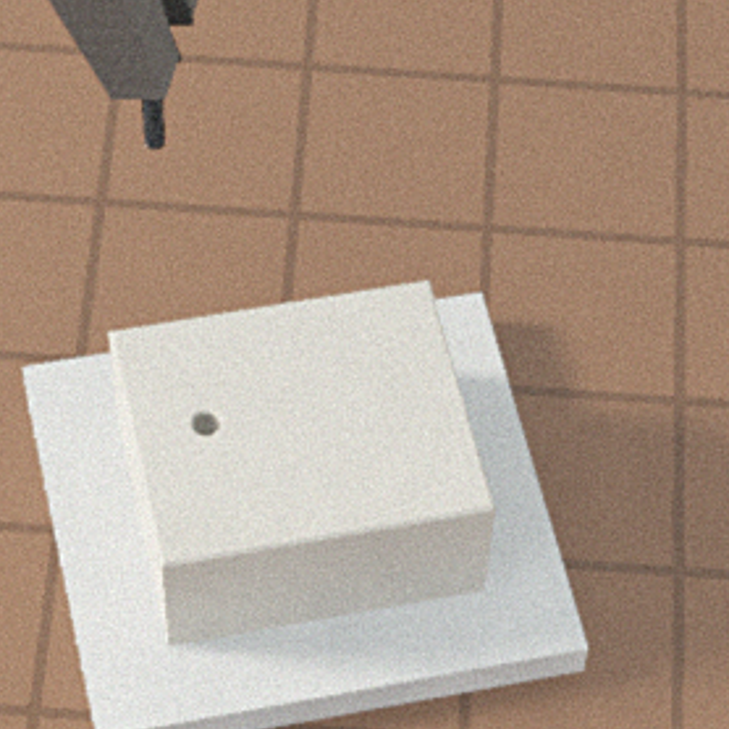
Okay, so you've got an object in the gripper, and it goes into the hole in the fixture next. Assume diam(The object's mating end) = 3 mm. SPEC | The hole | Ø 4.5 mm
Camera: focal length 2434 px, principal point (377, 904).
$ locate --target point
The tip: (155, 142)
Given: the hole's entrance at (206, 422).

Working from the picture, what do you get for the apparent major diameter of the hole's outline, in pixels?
29 px
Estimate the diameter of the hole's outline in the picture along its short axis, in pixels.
24 px
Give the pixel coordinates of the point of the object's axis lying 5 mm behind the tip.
(153, 116)
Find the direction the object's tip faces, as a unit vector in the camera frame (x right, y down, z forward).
[-0.03, 0.41, 0.91]
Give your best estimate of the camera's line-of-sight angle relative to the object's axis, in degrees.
42°
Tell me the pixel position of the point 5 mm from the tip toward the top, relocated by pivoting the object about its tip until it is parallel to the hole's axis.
(153, 116)
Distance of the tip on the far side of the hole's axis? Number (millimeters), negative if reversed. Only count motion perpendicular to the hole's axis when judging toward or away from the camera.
1.7
